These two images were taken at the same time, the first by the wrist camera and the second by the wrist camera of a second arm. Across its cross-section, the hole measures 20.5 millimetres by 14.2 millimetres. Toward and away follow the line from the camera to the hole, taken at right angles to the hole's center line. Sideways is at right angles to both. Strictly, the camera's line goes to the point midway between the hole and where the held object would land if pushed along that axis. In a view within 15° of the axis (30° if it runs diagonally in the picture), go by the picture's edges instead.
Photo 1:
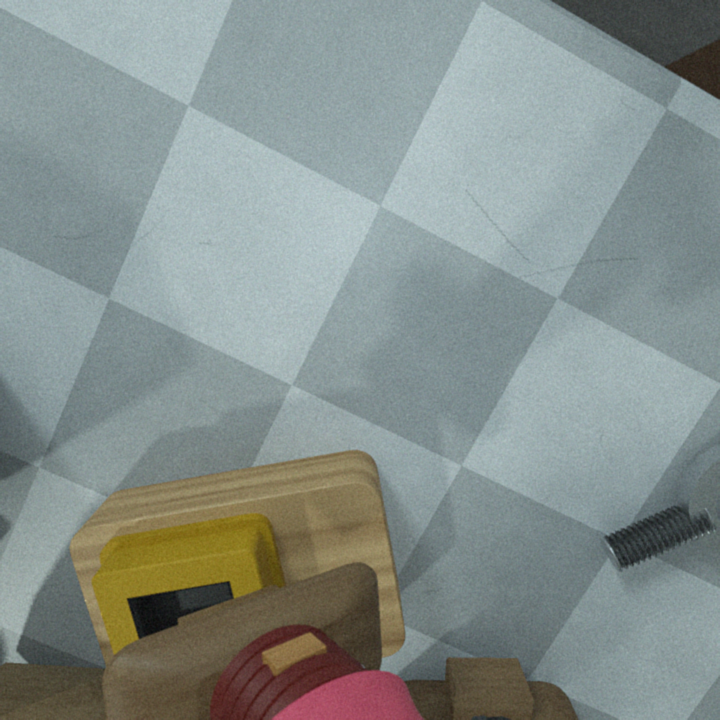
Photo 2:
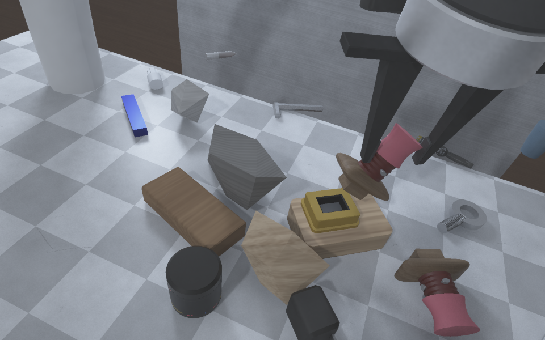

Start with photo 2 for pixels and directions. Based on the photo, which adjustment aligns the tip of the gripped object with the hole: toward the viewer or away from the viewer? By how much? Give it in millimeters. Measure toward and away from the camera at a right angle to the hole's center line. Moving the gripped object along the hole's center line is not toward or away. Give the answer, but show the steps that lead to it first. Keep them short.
Photo 2: leading end at [349, 189], hole at [332, 203]
Photo 1: leading end at [230, 632], hole at [187, 622]
Let g be the gap along the axis, d the offset away from photo 2's camera, and s the offset to the right in photo 2
s ≈ 7.8 mm
In photo 2 it looks 14.3 mm out along the axis: 0.69 g + 0.72 d - 0.02 s = 14.3
In photo 1 it looks -0.8 mm out along the axis: 0.63 g - 0.78 d + 0.06 s = -0.8
Solving: g = 10.4 mm, d = 10.1 mm
Answer: 10.1 mm toward
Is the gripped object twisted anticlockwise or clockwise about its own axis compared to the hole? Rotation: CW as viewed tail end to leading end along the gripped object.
Clockwise
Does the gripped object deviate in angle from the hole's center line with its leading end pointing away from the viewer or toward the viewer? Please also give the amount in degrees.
24° toward
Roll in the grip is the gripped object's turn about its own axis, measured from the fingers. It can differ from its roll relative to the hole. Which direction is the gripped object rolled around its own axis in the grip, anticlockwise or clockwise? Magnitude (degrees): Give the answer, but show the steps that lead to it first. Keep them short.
Across its leading end, its midline runs from [340, 184] to [357, 194]
Square in the fingers, that would run from [340, 183] to [357, 194]
So it's rolled about 2° anticlockwise
Answer: 2° anticlockwise
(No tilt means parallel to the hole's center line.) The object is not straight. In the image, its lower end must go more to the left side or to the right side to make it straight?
right
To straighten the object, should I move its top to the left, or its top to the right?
Top to the left
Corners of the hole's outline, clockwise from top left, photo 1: [132, 601], [226, 585], [240, 642], [149, 657]
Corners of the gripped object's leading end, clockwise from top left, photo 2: [338, 178], [354, 189], [359, 200], [343, 189]
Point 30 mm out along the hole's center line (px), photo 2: [342, 175]
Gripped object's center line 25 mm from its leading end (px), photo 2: [373, 167]
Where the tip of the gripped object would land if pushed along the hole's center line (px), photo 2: [345, 198]
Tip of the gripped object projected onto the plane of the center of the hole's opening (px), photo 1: [239, 599]
